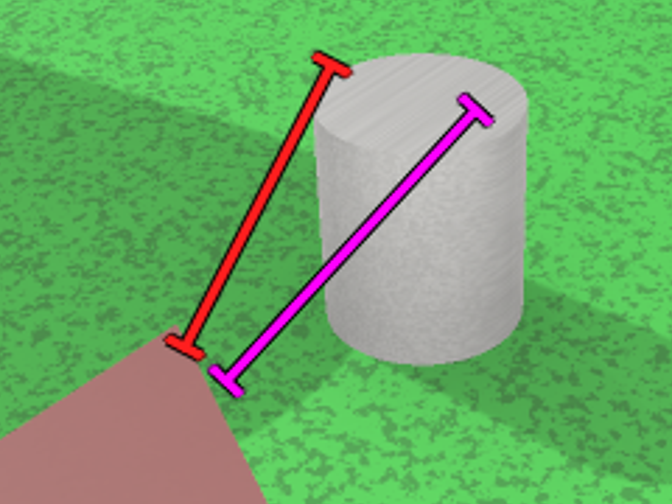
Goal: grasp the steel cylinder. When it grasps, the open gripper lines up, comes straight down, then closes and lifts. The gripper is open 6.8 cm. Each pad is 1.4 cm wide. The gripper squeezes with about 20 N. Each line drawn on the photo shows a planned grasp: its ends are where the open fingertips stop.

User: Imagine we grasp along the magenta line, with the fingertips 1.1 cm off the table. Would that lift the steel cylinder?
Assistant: Yes
